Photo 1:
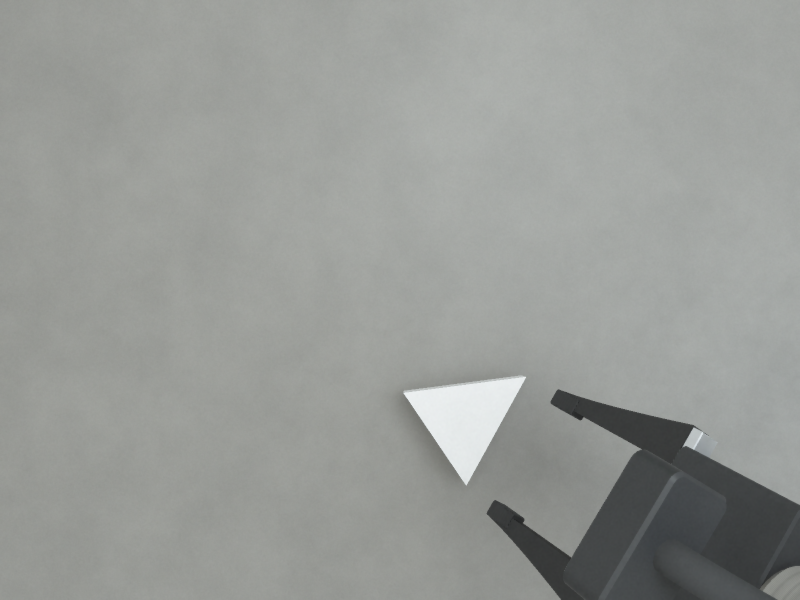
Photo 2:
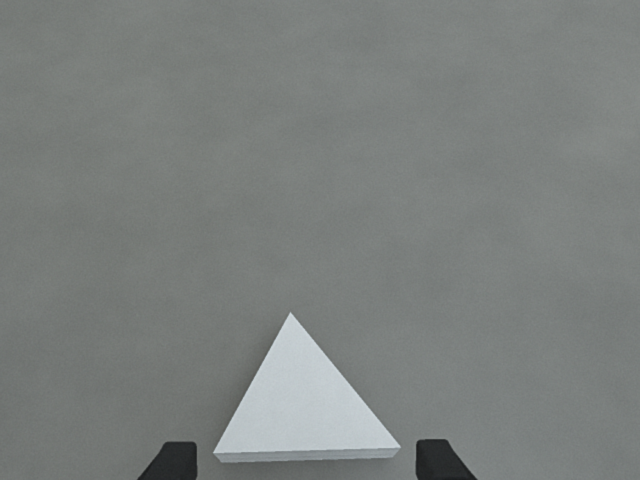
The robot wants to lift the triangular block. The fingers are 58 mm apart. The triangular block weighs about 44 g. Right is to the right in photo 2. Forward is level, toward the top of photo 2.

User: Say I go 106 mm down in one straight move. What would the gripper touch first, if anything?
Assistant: The table
